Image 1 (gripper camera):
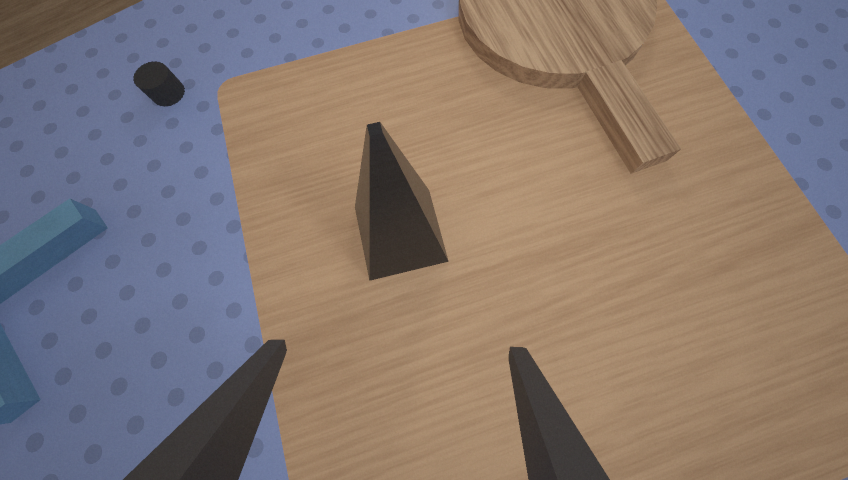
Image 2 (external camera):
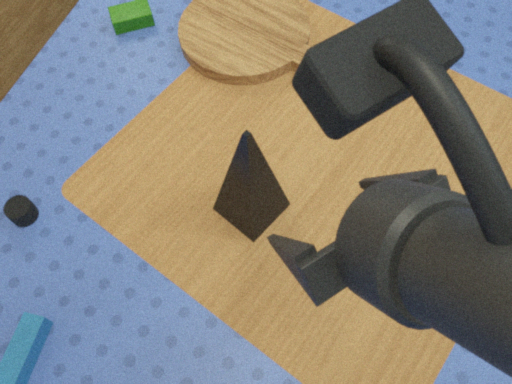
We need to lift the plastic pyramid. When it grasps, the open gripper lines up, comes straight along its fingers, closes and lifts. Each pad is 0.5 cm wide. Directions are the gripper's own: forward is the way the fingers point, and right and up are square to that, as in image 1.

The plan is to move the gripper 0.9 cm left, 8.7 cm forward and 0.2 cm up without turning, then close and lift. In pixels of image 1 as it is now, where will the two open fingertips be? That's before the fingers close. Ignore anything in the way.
[330, 218] and [460, 220]

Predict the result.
It's held firmly, and lifts cleanly.

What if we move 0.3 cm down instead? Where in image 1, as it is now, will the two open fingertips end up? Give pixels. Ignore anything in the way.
[287, 353] and [507, 360]

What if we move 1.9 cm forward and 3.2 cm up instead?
[292, 220] and [510, 225]

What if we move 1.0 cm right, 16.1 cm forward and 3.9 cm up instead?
[384, 118] and [487, 120]

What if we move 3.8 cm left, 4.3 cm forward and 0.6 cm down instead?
[234, 277] and [394, 281]
